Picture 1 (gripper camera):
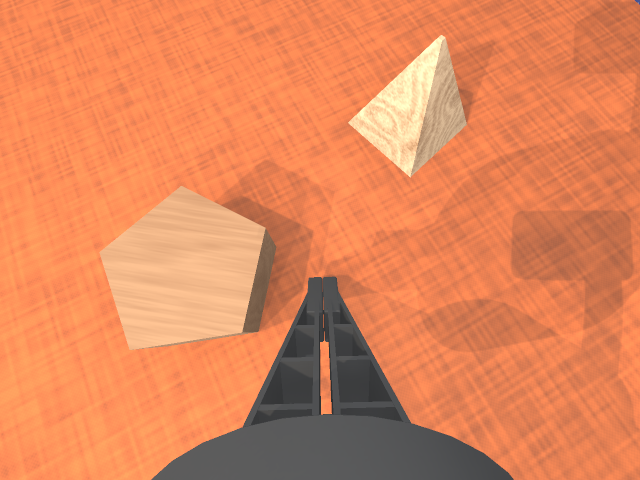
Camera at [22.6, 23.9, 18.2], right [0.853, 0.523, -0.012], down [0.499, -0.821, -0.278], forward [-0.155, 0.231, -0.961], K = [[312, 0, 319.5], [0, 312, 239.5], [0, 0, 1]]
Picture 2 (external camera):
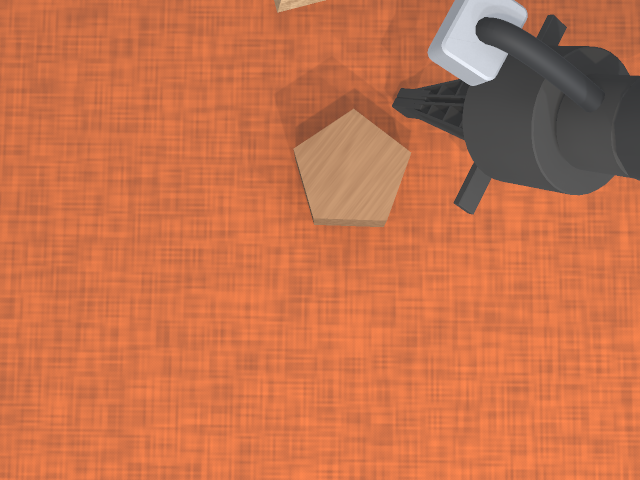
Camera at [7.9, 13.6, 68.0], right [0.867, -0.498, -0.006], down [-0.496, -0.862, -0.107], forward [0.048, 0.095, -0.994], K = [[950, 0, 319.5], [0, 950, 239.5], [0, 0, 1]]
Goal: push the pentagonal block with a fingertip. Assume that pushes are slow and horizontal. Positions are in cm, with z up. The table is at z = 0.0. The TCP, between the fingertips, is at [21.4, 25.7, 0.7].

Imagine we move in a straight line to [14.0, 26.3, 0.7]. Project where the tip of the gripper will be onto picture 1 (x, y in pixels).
[222, 218]

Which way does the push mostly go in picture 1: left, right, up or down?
left

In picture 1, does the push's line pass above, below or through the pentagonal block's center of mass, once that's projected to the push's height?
Above it

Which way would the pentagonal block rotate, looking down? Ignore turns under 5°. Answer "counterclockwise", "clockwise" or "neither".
counterclockwise

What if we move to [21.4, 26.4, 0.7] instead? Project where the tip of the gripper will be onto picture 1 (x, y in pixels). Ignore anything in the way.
[329, 279]
